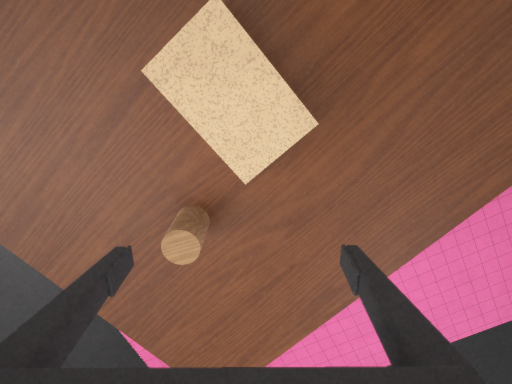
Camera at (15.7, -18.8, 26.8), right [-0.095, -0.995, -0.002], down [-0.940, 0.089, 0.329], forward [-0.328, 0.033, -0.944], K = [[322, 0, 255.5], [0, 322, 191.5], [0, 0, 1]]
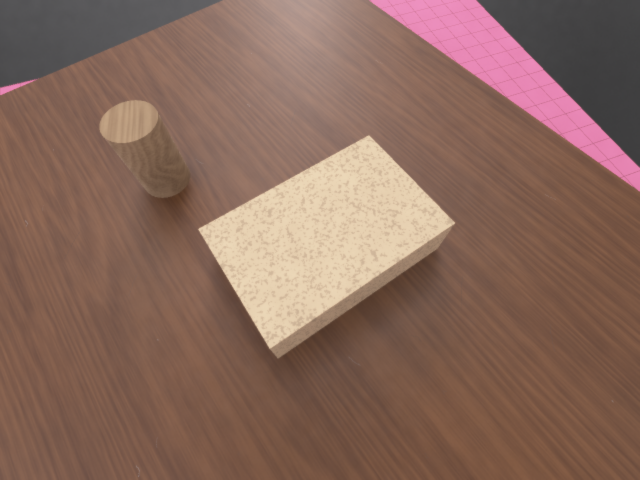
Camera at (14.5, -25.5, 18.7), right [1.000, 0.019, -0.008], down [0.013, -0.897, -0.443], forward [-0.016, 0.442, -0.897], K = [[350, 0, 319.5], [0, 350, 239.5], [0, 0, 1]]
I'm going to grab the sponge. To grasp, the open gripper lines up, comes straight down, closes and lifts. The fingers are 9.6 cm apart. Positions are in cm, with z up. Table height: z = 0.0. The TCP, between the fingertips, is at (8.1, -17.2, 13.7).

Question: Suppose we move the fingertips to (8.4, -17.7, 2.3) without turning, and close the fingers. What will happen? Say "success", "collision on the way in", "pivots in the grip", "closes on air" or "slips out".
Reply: slips out
